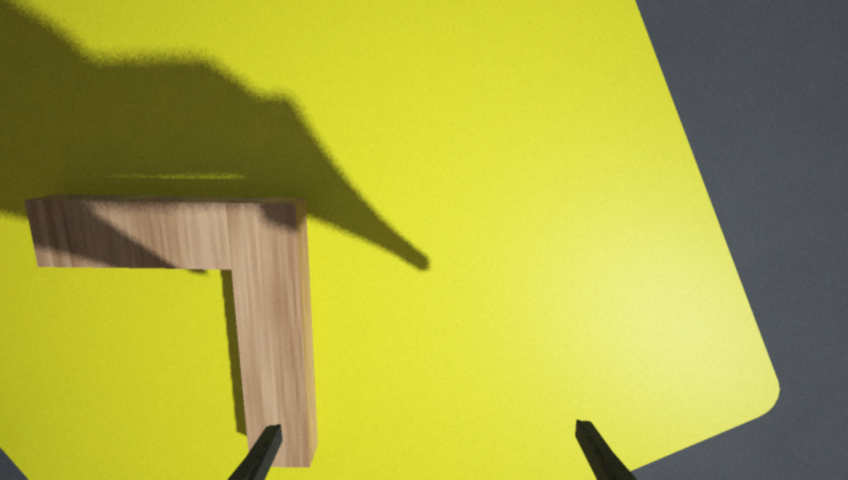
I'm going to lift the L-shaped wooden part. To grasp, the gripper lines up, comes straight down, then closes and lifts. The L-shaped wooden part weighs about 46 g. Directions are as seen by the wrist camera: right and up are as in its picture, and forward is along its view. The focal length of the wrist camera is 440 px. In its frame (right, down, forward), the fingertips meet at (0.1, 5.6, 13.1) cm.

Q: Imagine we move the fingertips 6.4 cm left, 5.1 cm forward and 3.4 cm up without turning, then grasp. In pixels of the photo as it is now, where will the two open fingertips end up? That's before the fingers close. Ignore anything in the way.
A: (165, 296) and (376, 292)

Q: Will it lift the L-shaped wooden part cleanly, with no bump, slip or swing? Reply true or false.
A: true

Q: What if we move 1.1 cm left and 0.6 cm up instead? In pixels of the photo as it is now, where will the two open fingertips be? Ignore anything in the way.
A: (245, 413) and (538, 408)

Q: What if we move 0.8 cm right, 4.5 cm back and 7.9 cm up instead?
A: (248, 126) and (693, 118)

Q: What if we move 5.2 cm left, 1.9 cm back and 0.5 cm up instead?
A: (55, 445) and (396, 440)
